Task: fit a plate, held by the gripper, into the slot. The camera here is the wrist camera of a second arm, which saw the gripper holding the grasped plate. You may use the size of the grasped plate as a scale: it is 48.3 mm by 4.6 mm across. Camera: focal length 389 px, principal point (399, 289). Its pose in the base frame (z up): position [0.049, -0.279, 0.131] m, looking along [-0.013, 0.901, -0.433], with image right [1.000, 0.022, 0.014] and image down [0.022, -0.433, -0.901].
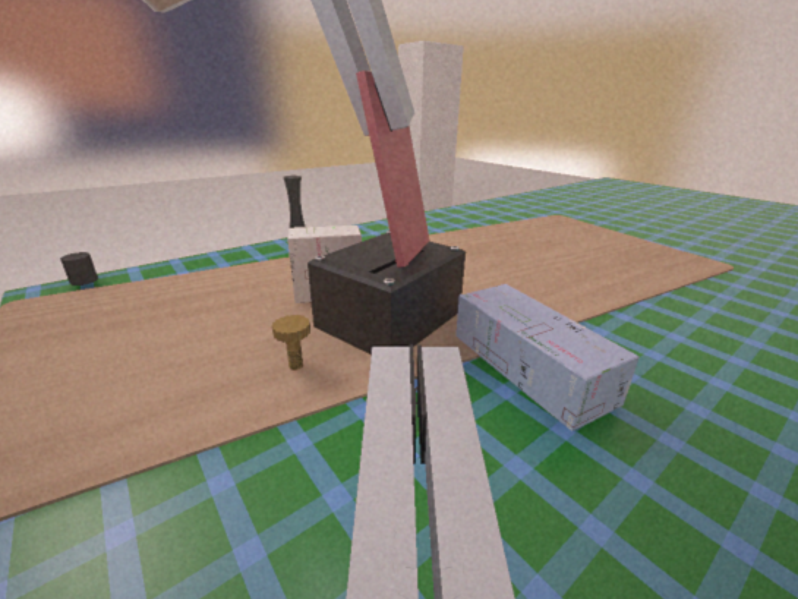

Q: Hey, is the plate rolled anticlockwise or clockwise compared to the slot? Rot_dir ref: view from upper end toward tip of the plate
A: anticlockwise
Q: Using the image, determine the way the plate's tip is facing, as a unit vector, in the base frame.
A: [0.21, -0.07, -0.97]
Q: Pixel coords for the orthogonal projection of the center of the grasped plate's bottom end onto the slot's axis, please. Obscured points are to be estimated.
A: (398, 257)
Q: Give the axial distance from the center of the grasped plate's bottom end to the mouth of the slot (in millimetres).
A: 1.8 mm
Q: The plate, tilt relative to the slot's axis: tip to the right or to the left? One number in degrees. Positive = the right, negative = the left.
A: 12
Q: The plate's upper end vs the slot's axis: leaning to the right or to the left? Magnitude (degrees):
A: left, 12°
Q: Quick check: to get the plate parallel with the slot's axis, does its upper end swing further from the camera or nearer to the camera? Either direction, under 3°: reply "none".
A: nearer
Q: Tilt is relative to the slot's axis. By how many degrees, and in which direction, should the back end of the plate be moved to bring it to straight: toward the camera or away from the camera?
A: 4°, toward the camera
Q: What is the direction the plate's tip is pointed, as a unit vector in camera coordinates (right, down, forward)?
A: [0.20, 0.91, 0.36]
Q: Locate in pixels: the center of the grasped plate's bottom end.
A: (415, 252)
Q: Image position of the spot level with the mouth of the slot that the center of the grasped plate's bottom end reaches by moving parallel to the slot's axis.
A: (414, 255)
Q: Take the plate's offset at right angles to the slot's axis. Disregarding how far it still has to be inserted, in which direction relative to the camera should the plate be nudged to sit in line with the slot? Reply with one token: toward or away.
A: toward
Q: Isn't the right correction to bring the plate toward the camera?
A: Yes
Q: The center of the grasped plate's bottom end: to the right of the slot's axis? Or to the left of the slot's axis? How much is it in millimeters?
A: right, 10.1 mm
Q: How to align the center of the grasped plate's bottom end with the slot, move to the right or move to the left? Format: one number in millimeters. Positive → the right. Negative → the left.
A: -10.1
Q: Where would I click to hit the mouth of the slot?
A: (398, 260)
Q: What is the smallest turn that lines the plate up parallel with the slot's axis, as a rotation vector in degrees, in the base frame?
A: [4, 12, 0]
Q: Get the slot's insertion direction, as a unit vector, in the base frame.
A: [0.00, 0.00, -1.00]
